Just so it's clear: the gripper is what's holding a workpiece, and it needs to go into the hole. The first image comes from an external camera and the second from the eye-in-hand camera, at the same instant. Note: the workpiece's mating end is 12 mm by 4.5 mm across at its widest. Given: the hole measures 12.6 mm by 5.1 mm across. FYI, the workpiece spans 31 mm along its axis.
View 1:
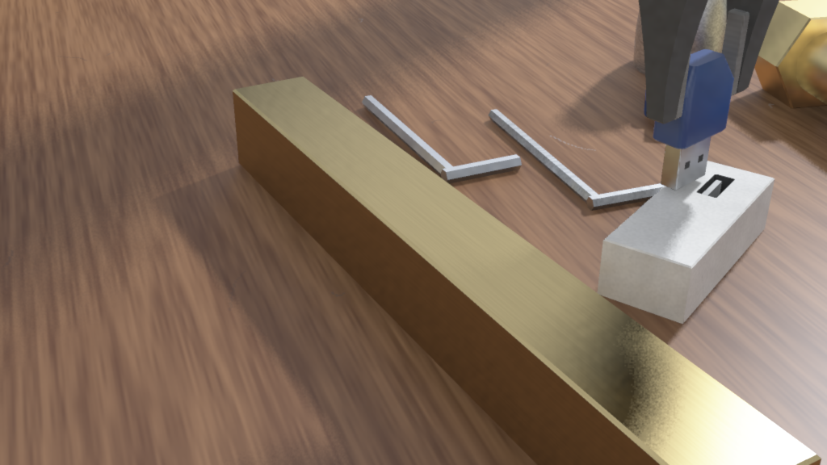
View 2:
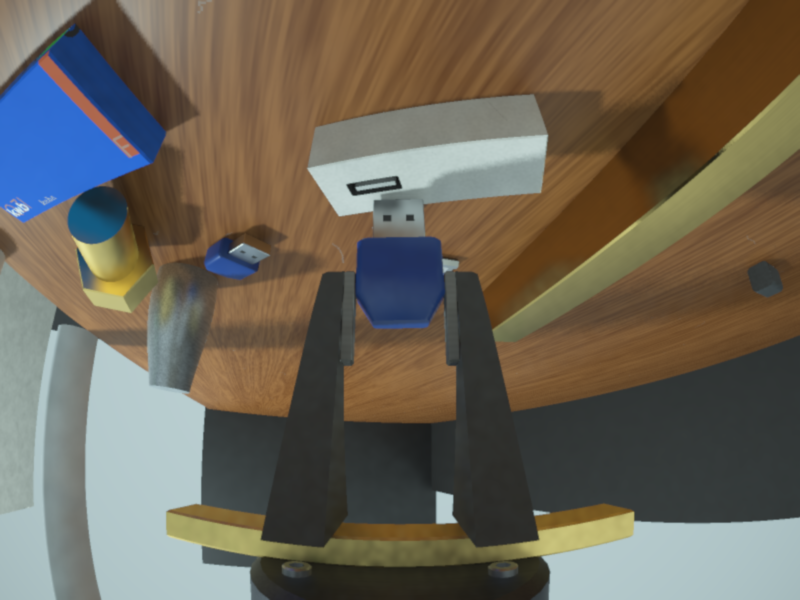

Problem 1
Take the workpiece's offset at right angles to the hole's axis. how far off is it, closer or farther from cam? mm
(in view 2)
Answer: farther, 5.4 mm
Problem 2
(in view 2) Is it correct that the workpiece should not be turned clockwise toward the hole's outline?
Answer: Yes
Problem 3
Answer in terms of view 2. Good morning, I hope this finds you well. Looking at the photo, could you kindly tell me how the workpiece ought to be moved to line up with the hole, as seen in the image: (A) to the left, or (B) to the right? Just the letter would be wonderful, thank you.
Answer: A
